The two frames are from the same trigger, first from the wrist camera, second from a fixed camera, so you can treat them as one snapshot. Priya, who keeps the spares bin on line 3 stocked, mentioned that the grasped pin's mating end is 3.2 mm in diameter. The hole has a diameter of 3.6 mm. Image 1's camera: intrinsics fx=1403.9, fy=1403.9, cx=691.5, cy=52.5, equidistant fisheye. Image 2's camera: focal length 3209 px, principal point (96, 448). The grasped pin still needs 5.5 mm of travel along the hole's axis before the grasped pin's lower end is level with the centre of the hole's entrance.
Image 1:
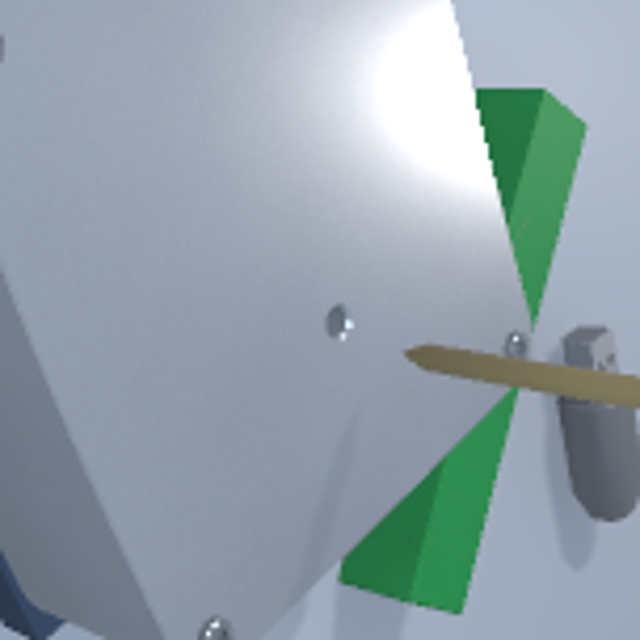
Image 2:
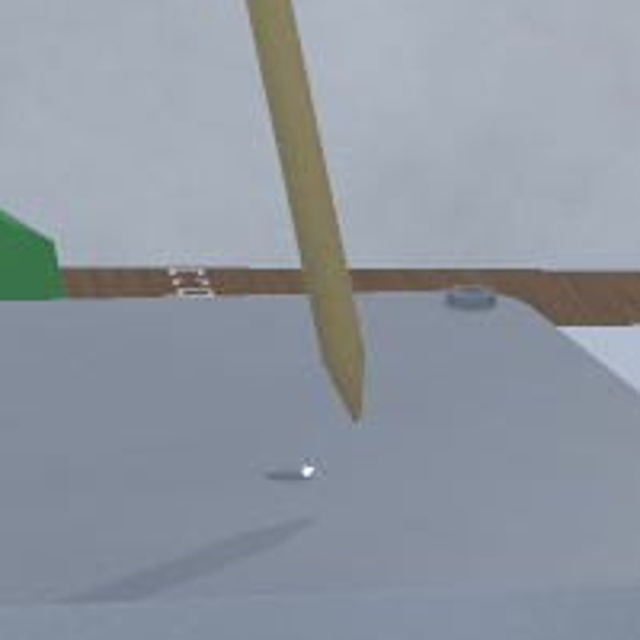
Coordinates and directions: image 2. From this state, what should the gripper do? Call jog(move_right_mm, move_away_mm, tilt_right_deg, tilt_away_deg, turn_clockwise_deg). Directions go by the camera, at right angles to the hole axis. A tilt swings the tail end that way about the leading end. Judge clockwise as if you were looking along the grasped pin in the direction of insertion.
jog(-4.8, 4.3, 14, -5, 0)
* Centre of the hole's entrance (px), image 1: (338, 322)
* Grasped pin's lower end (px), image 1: (404, 353)
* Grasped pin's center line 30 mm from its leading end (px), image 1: (575, 382)
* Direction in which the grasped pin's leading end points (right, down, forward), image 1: [-0.73, 0.06, 0.68]
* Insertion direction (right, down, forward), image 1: [-0.88, 0.00, 0.48]
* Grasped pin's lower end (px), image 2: (357, 421)
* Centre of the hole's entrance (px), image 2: (288, 472)
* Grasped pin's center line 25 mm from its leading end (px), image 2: (285, 82)
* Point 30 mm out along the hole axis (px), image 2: (306, 72)
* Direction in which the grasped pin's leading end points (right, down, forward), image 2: [0.22, 0.96, 0.18]
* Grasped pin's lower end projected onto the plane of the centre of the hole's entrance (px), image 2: (353, 493)
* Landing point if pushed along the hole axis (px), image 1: (369, 347)
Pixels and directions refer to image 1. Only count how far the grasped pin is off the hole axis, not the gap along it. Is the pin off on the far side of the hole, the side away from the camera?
Yes
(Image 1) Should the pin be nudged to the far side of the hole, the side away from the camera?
No
